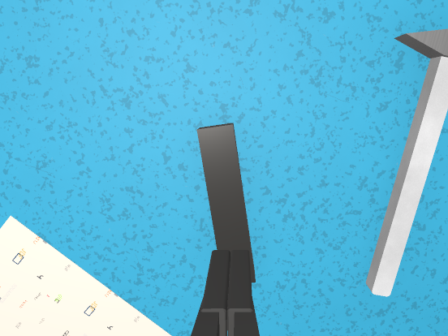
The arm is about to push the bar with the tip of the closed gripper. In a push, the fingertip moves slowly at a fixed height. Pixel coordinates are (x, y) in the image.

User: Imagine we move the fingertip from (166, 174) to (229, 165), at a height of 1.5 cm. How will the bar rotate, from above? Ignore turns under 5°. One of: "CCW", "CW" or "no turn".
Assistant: CW
